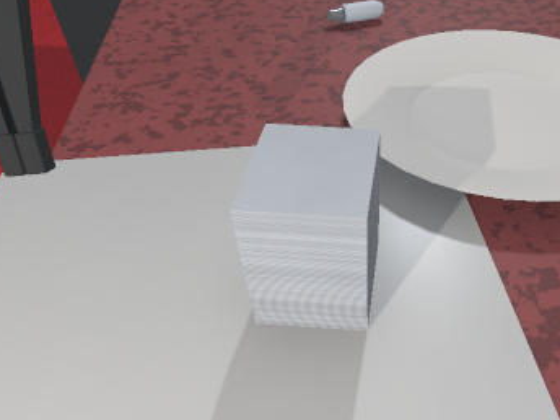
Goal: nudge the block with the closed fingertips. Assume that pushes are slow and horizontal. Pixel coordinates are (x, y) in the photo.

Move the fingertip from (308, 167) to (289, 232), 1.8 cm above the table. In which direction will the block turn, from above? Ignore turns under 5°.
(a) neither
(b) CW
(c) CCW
c
